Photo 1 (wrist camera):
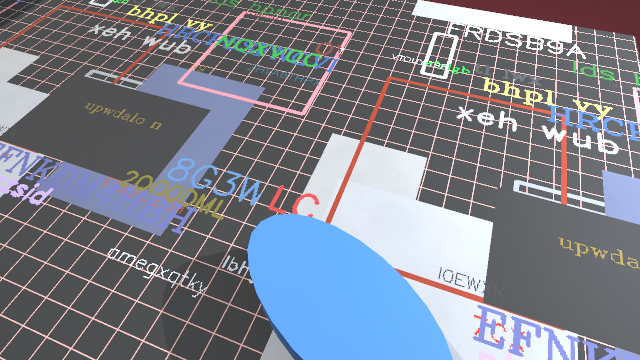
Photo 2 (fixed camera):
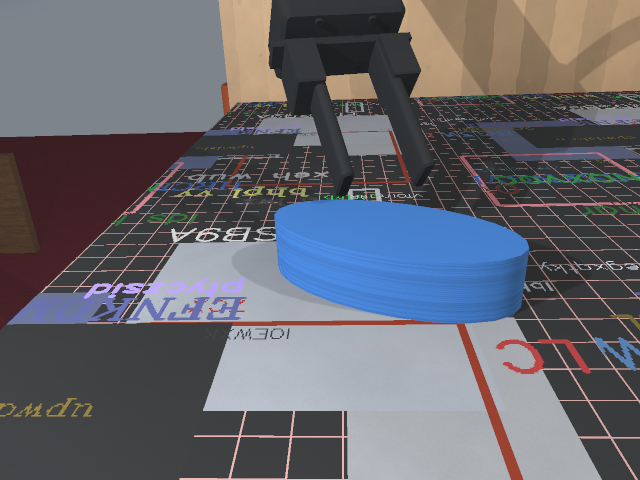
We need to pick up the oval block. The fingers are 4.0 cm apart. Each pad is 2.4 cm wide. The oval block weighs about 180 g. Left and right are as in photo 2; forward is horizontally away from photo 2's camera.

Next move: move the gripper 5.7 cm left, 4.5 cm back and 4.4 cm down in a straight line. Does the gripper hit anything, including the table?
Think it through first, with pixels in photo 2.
Path of the gripper's tip: (385, 181) to (284, 293)
Height above the table: 3.9 cm to -0.5 cm
After 0.3 cm, a finger hits the oval block at (337, 200).
Answer: Yes
